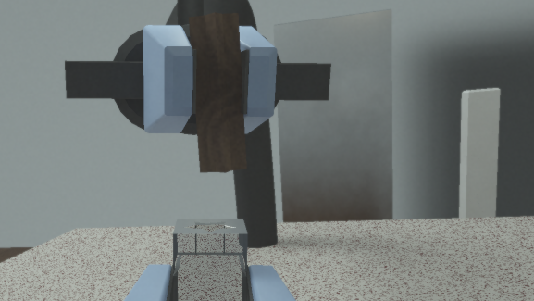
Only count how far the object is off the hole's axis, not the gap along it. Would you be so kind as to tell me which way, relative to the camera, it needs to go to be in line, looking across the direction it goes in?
Away from the camera
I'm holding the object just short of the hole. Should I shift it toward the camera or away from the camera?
I should shift it away from the camera.
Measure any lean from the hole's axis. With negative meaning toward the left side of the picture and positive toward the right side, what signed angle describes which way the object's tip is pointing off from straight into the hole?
+4°
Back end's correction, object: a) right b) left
a
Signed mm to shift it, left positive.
3.1 mm
